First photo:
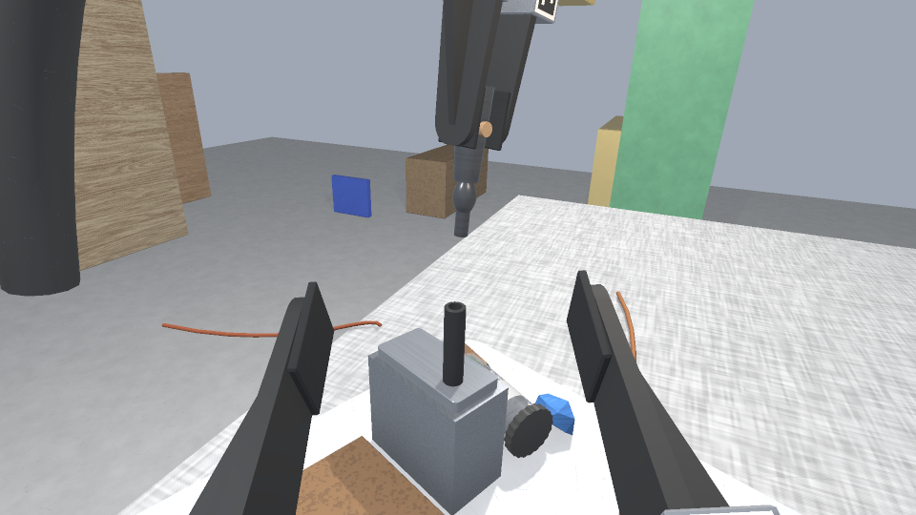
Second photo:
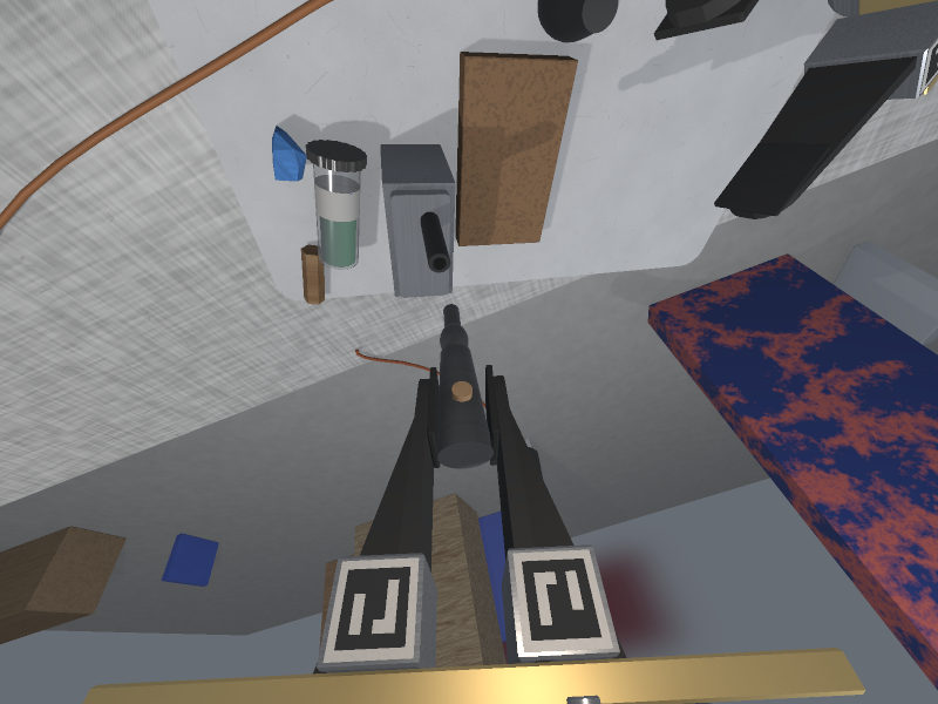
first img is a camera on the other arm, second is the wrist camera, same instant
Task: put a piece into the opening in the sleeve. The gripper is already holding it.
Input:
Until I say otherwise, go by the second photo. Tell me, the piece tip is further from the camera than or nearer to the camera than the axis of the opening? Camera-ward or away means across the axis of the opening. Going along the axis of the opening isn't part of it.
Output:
Nearer
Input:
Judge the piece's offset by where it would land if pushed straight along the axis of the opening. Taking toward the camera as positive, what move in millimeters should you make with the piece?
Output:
-2.0 mm
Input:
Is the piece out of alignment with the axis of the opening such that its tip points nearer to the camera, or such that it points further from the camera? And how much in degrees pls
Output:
Further, 1 deg
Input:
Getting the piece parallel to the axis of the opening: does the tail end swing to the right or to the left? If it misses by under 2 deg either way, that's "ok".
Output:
Right
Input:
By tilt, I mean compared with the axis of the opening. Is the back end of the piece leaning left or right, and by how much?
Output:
Left, 5°
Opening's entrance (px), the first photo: (455, 306)
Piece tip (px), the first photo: (460, 235)
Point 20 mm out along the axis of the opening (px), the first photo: (456, 269)
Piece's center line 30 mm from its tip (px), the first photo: (467, 170)
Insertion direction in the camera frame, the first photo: [-0.03, 0.92, 0.38]
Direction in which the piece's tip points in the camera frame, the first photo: [-0.09, 0.94, 0.33]
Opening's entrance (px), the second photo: (439, 263)
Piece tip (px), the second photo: (451, 309)
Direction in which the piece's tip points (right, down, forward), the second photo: [-0.10, -0.72, 0.68]
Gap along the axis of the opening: 38.0 mm
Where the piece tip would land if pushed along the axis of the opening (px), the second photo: (439, 260)
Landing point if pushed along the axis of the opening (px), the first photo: (458, 307)
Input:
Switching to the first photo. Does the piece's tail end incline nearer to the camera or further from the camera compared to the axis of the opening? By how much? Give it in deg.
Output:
Further, 3 deg
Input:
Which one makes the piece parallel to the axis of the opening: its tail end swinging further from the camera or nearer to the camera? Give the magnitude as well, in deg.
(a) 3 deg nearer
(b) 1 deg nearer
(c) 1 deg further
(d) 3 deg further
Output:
a
